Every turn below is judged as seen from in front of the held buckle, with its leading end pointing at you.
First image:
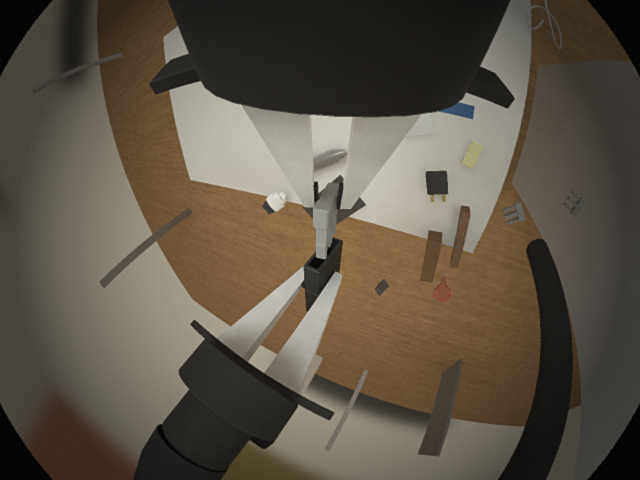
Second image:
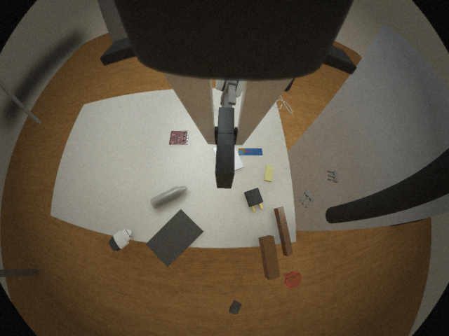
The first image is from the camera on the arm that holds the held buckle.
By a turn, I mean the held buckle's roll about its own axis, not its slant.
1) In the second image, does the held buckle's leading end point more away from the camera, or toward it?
toward

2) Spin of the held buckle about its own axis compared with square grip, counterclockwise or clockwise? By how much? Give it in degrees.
counterclockwise, 13°

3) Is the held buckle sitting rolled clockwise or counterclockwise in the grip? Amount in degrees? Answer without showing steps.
counterclockwise, 13°

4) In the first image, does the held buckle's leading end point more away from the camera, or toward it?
away
